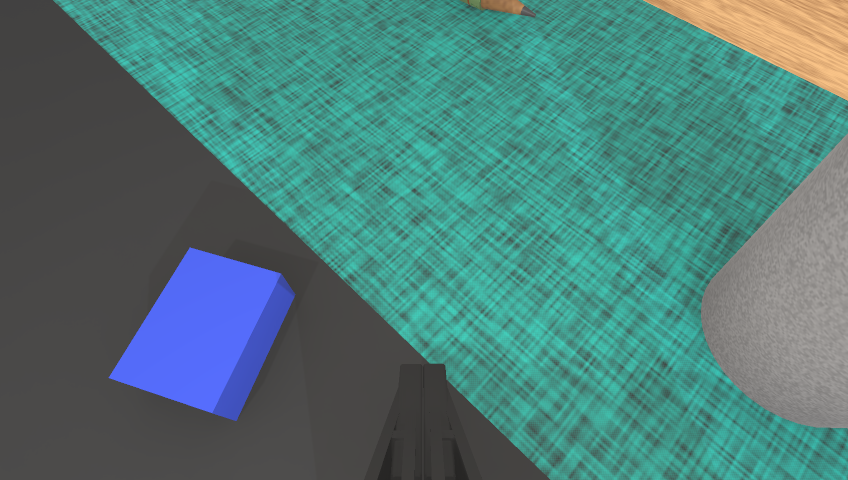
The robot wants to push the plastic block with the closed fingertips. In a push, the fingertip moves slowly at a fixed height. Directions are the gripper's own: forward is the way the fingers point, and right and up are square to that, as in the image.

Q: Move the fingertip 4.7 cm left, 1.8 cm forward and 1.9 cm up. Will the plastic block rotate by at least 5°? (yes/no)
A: yes
